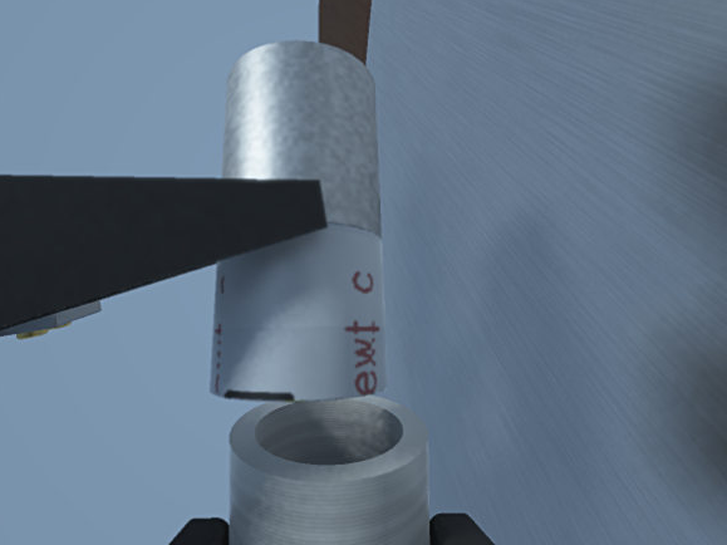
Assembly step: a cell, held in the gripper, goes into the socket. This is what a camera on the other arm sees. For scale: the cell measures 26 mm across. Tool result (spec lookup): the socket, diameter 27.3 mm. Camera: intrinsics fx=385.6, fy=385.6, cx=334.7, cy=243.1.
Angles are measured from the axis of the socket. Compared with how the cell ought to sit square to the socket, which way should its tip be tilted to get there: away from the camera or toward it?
Away from the camera

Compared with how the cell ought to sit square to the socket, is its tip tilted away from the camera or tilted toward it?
Toward it

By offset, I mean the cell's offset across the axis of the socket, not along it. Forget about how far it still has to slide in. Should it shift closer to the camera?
No

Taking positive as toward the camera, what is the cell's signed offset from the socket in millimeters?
+14 mm

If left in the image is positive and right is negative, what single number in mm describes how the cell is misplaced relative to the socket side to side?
+5 mm

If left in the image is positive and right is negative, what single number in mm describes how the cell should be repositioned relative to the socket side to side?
-5 mm
